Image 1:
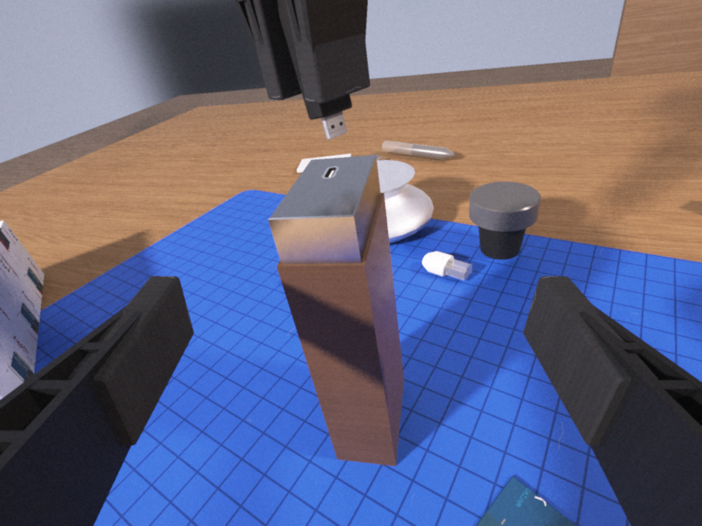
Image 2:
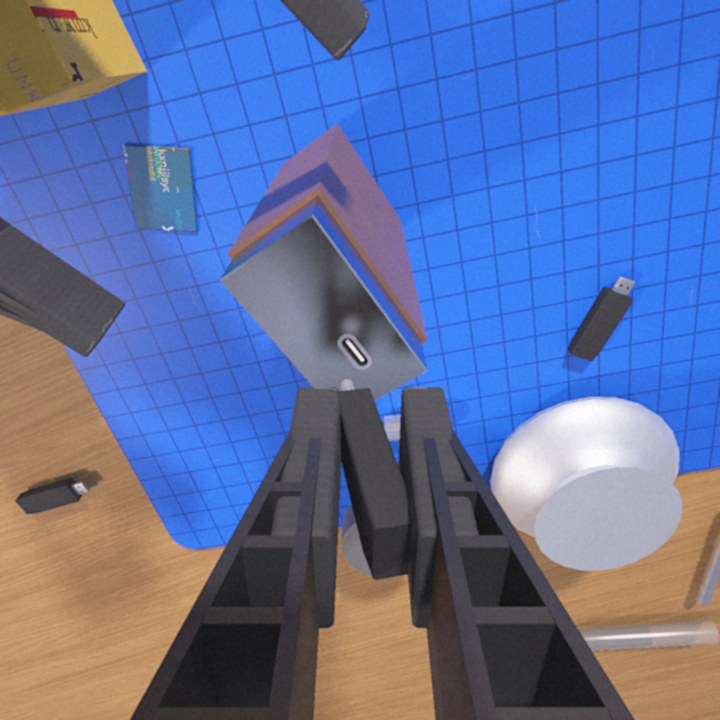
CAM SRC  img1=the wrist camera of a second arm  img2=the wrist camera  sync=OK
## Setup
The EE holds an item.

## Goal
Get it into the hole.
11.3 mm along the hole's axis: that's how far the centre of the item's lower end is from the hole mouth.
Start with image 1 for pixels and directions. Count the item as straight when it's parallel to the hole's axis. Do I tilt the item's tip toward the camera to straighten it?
No.
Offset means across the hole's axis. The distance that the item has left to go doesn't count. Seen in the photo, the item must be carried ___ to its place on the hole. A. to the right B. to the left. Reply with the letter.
B
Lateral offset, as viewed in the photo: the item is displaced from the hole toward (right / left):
Right
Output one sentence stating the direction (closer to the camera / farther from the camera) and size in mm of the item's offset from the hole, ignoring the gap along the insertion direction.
The item is 1.3 mm farther from the camera.
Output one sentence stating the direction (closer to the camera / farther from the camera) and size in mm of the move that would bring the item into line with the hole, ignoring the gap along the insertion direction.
Move it 1.3 mm closer to the camera.
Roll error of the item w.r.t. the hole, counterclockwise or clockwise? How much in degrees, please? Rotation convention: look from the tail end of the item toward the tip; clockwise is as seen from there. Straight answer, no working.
clockwise, 35°
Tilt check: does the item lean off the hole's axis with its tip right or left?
right
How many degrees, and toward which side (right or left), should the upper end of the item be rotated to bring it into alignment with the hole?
6° to the right
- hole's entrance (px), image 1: (330,172)
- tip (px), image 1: (337,135)
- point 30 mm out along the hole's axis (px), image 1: (312,76)
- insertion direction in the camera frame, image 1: [0.14, 0.82, 0.56]
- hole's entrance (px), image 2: (354,352)
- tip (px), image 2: (346,394)
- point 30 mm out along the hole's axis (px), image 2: (353,433)
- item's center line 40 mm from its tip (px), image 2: (390,542)
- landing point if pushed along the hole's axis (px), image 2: (347,367)
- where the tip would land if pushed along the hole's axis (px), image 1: (342,168)
